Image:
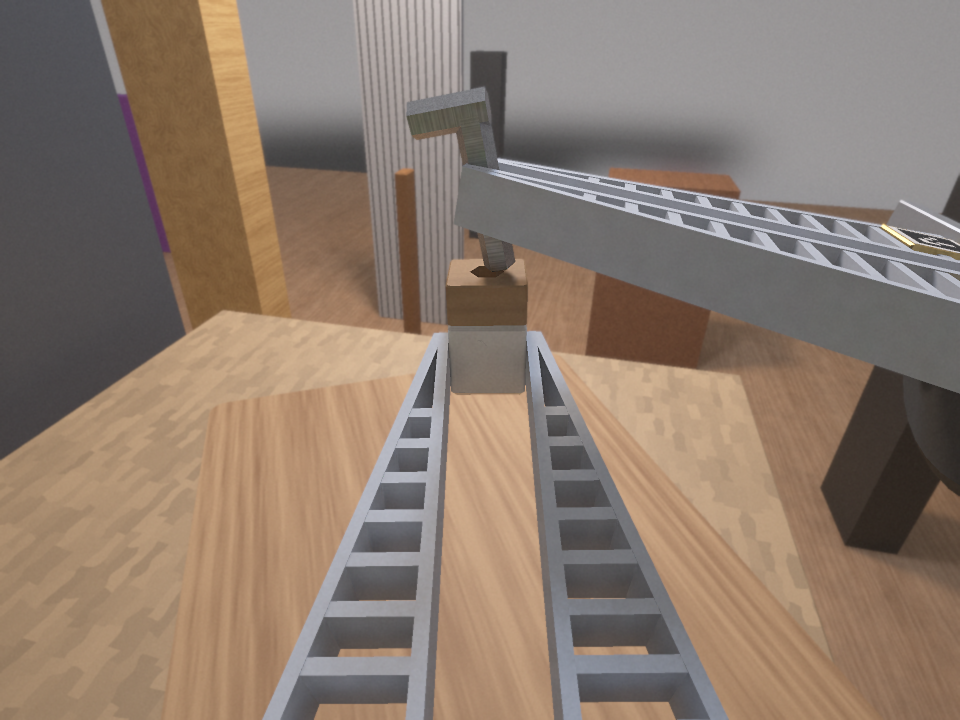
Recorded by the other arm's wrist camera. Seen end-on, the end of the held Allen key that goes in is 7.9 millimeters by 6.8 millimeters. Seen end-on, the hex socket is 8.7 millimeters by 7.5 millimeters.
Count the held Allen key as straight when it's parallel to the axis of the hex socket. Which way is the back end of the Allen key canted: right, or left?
It's canted left.
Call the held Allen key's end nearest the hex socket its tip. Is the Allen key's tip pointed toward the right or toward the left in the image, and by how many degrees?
Toward the right, 10°
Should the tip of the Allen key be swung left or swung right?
It should be swung left.
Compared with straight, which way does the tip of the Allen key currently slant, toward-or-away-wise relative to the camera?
Away from the camera
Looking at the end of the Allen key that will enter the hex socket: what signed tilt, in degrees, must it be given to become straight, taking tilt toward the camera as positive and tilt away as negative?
6°
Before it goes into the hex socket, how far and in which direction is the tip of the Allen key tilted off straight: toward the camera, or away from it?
6° away from the camera
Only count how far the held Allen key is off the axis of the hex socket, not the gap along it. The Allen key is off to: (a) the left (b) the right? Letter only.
b
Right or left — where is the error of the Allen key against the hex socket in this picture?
Right
